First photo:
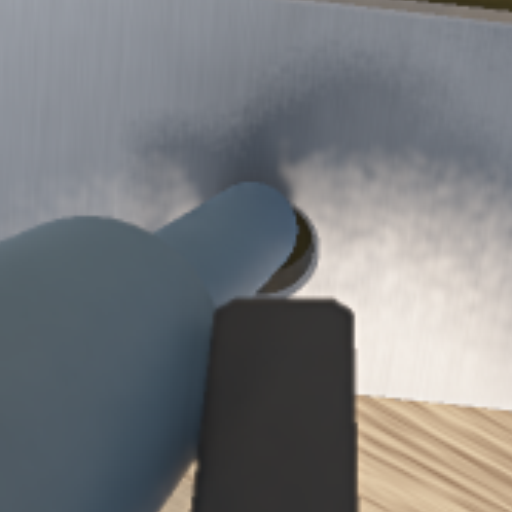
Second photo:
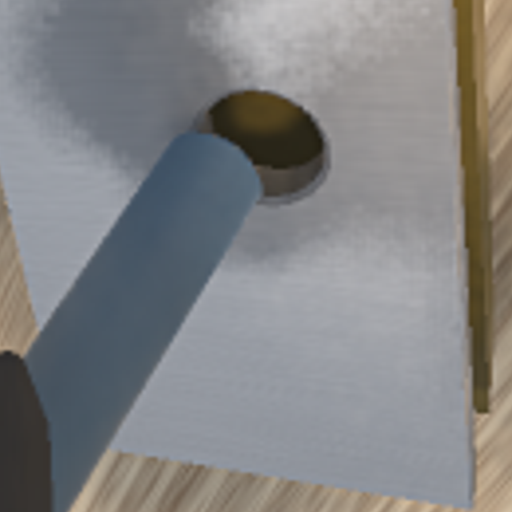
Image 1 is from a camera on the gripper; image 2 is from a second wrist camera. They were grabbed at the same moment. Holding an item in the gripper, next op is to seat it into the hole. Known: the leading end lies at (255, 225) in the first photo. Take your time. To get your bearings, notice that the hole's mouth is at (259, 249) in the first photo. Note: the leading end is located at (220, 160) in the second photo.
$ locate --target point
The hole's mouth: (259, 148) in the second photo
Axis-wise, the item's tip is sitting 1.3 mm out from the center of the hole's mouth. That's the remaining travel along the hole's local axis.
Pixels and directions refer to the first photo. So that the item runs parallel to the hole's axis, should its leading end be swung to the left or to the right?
Left
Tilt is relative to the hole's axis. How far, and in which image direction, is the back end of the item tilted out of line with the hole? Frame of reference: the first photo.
12.1° to the left
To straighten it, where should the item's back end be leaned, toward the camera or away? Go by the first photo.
It should be leaned away from the camera.
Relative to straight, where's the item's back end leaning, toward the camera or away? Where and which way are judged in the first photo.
It's leaning toward the camera.
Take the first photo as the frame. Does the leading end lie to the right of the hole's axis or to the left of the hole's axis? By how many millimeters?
0.8 mm left
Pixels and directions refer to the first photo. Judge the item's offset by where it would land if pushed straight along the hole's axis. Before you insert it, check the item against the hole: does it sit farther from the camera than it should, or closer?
Closer
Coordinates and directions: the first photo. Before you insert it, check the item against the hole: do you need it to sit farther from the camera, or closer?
Farther
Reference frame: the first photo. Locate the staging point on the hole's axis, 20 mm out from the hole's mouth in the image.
(242, 358)
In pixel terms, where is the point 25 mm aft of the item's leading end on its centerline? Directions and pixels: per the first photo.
(183, 284)
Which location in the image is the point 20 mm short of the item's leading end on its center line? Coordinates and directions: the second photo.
(122, 311)
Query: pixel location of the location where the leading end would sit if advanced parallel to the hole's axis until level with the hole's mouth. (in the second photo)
(223, 152)
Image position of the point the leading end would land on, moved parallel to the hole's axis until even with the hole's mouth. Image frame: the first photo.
(256, 219)
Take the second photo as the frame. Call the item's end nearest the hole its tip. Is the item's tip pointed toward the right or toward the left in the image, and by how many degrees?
Toward the right, 9.5°
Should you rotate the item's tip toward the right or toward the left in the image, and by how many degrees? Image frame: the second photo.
Toward the left, 9.5°
